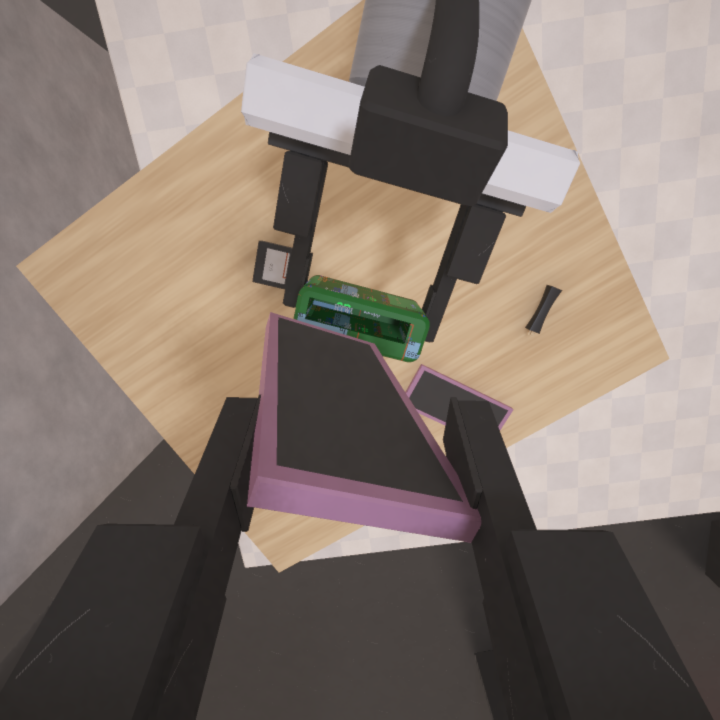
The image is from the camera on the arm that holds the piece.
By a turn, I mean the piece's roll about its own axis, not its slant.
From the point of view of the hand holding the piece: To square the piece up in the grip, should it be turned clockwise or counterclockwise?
Counterclockwise
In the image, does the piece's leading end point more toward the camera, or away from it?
Away
